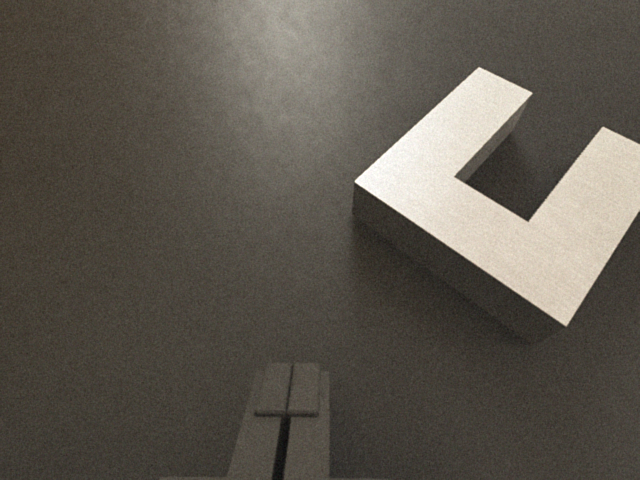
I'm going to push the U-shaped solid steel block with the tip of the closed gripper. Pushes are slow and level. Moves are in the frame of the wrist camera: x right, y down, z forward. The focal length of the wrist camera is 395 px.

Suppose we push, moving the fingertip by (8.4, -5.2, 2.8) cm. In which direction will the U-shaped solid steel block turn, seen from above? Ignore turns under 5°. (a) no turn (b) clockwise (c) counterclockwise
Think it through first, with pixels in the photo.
The push goes from (294, 388) to (539, 208).
In the photo, it goes mostly right.
The center of mass is at (497, 195). Projected to the push's height, it's at (499, 191).
The push's line passes below the center of mass.
Pushing right, below the center of mass, turns it counterclockwise.
Answer: c
